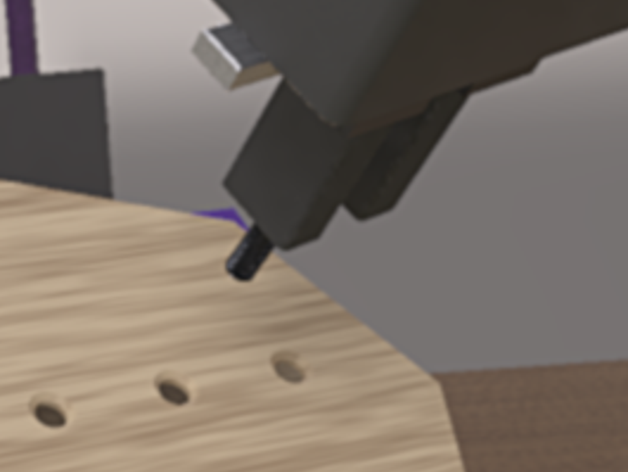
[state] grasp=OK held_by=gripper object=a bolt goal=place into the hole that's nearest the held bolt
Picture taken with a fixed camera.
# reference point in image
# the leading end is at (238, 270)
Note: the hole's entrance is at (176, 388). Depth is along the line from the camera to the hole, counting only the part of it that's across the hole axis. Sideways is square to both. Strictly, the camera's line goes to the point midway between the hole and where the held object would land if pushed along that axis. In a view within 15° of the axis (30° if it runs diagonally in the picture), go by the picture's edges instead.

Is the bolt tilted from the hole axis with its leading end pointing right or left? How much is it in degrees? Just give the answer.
left, 6 deg
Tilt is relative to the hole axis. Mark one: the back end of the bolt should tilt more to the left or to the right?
left
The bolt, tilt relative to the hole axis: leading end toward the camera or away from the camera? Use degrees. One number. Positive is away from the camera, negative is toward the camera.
4
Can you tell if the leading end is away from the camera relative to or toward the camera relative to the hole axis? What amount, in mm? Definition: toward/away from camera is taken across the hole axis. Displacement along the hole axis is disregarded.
toward, 0.3 mm
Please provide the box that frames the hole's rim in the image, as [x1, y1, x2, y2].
[160, 375, 192, 400]
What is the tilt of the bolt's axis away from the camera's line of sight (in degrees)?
49 deg
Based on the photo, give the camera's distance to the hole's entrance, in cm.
48.6 cm
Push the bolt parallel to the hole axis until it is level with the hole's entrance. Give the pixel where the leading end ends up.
(178, 389)
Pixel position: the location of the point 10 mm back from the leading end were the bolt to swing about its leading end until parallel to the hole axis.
(254, 240)
